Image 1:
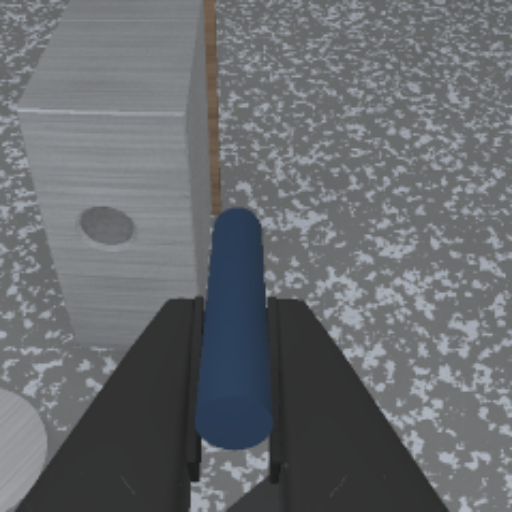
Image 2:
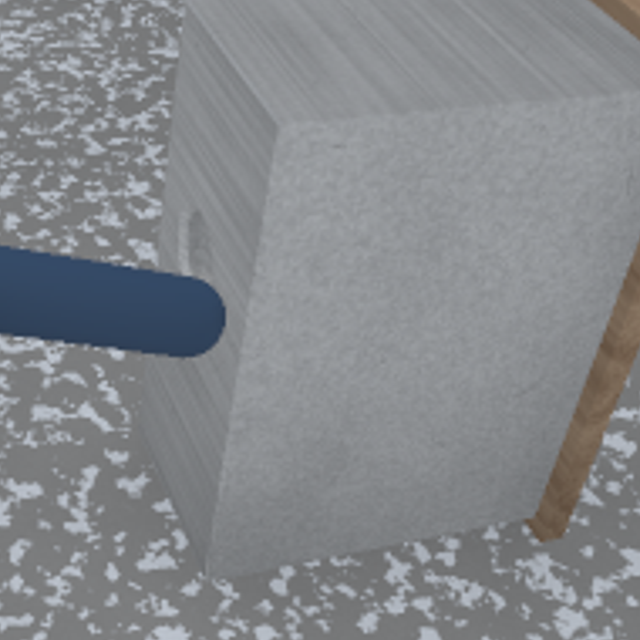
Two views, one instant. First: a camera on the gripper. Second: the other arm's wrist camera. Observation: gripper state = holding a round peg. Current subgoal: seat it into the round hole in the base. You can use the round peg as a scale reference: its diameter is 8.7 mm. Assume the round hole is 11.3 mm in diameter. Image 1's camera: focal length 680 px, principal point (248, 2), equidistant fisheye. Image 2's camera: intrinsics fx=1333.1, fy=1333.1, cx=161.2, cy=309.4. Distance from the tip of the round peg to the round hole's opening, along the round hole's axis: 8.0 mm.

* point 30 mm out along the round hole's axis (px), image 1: (80, 348)
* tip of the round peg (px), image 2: (219, 322)
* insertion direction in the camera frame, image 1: [0.00, -0.44, 0.90]
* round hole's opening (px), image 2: (195, 254)

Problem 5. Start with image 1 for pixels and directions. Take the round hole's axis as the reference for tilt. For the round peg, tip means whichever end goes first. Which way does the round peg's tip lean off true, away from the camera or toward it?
Away

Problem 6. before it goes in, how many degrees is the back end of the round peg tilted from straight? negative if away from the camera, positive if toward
+18.5°
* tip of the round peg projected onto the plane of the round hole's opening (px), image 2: (287, 312)

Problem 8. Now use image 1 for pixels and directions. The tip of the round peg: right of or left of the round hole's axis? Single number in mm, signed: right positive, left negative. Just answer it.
+24.8

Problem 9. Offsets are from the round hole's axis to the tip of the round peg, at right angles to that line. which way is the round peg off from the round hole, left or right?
right

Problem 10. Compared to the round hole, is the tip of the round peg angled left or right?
Right.

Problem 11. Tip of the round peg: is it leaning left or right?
Right.
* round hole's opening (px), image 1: (106, 229)

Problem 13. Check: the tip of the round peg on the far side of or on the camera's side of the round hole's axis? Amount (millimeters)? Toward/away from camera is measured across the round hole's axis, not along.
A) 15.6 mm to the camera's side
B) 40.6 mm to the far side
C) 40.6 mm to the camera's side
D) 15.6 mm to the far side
A

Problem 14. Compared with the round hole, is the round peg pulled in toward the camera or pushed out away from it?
Pulled in
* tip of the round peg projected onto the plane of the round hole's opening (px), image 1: (238, 191)
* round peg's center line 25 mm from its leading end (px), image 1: (236, 293)
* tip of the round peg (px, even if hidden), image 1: (237, 220)
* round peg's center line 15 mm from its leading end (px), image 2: (94, 303)

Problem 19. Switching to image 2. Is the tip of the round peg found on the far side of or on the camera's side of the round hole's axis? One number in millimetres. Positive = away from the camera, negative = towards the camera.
-28.1
